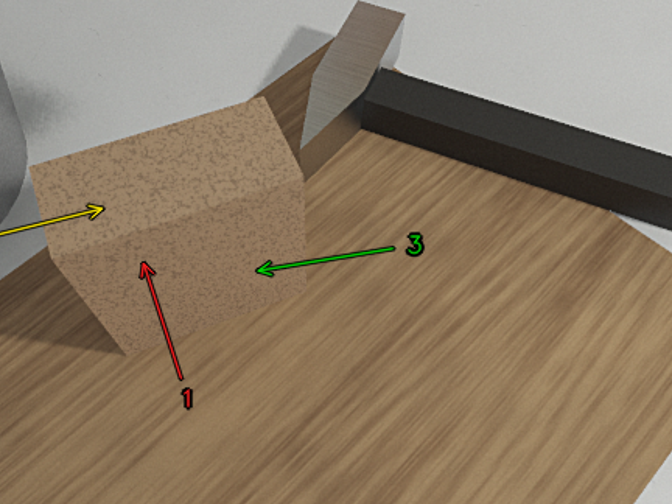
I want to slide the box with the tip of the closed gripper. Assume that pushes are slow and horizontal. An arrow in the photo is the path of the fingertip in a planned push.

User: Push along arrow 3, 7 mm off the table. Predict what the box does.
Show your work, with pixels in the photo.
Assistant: The push goes from [393, 248] to [258, 270].
In the photo, it goes mostly left.
The center of mass is at [188, 238]. Projected to the push's height, it's at [203, 279].
The push's line passes through the center of mass.
Pushing left, through the center of mass, slides it with almost no turn.
Answer: It slides along with almost no turn.
